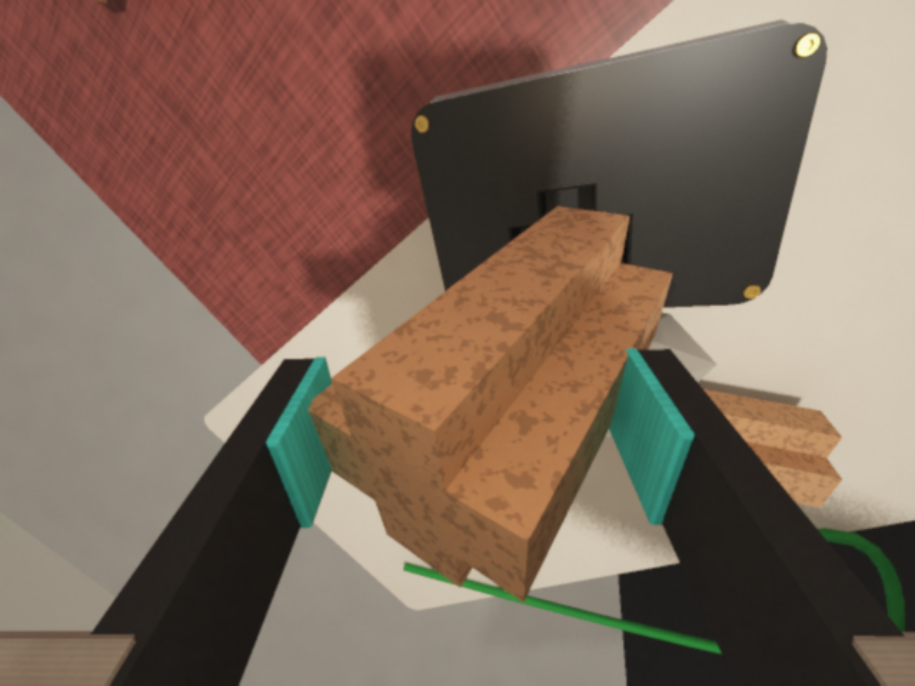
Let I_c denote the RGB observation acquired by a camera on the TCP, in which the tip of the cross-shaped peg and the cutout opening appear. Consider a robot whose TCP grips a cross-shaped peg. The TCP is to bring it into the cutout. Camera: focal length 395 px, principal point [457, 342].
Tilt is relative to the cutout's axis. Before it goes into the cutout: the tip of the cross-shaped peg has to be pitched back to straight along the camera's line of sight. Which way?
Away from the lens
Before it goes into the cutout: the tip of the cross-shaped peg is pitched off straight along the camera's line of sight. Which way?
Toward the lens
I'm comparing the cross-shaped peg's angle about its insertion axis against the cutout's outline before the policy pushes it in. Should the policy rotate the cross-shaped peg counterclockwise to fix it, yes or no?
Yes.
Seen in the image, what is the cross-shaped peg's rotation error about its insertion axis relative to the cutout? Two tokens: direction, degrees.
clockwise 8
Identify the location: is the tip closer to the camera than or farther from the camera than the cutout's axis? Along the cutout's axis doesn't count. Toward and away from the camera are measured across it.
closer
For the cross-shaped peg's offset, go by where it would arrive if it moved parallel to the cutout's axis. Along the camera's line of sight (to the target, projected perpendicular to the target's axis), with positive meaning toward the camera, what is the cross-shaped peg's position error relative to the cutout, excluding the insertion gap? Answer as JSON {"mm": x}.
{"mm": 6.3}
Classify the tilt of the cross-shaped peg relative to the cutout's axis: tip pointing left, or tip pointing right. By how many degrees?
right, 21°
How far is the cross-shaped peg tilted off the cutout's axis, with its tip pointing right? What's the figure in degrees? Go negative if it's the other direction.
21
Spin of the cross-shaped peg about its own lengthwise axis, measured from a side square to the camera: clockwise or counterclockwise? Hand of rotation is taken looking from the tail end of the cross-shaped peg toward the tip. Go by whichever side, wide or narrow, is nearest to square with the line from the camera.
counterclockwise
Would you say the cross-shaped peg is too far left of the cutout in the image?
No
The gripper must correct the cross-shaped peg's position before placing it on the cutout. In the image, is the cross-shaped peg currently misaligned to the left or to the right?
To the right
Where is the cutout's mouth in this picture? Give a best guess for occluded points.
[568, 247]
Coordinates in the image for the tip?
[582, 286]
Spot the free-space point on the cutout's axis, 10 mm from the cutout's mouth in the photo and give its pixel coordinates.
[567, 257]
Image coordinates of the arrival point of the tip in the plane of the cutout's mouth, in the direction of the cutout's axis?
[581, 230]
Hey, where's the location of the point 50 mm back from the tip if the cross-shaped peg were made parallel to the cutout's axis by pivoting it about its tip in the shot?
[582, 419]
